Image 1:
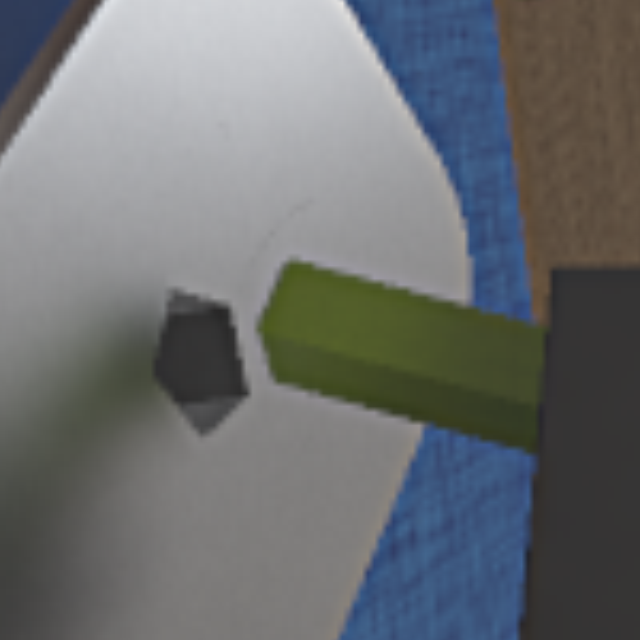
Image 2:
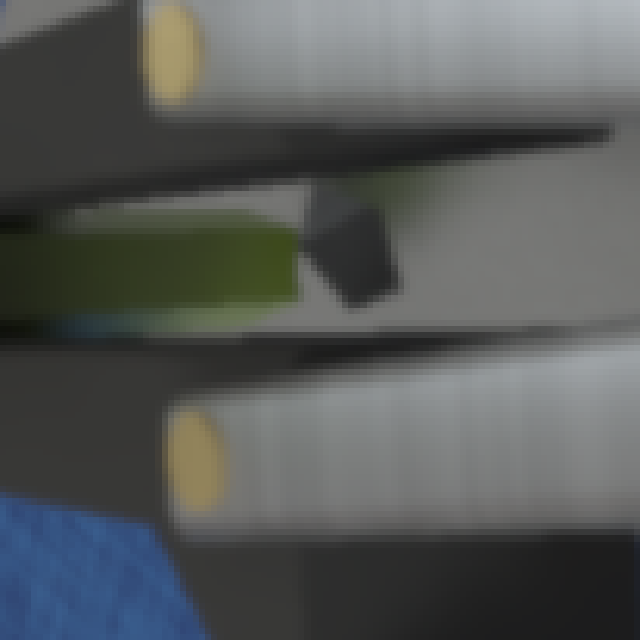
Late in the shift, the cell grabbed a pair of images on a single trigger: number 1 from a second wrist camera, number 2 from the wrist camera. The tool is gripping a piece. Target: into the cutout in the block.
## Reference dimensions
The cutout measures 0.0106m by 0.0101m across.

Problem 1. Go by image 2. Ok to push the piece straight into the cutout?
Not yet. Swing the piece's back end 17° down in the image and 17° farther from the camera, pivoting on its tip. Turn it 3° clockwise, as seen from its back end. Move the piece 2.1 mm down in the image and 3.7 mm closer to the camera. Then slide it straight in.
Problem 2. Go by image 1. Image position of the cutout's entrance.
(201, 360)
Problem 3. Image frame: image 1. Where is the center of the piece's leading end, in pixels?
(284, 314)
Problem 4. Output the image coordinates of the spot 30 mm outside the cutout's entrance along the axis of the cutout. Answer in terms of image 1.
(583, 301)
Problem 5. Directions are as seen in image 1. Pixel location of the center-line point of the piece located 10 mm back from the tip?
(414, 349)
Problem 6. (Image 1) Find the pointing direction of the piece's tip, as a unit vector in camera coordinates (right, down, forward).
[-0.94, -0.25, 0.22]
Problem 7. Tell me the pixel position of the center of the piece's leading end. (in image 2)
(262, 266)
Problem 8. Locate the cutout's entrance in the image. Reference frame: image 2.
(348, 249)
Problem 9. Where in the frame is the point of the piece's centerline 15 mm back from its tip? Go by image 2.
(129, 272)
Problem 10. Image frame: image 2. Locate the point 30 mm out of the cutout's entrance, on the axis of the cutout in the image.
(54, 420)
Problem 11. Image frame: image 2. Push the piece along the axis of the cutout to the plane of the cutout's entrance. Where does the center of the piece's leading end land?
(306, 241)
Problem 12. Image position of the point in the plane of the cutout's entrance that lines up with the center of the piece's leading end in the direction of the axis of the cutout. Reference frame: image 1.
(227, 323)
